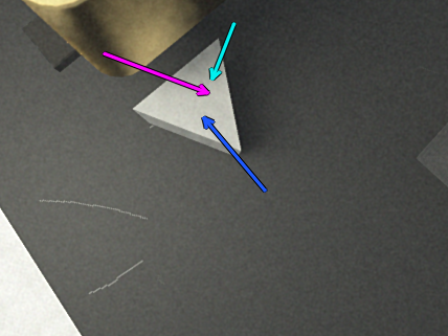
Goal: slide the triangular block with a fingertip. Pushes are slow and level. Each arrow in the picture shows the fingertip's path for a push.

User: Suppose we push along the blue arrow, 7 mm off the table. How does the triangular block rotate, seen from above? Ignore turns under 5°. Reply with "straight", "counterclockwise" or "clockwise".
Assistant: straight
